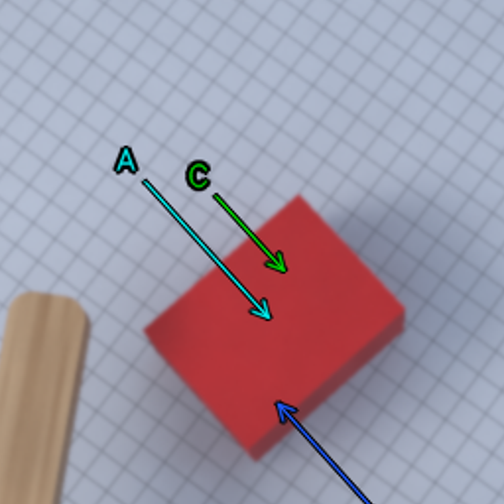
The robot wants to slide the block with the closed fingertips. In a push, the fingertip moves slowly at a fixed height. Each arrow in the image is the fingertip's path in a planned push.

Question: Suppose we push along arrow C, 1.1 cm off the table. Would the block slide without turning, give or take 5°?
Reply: No
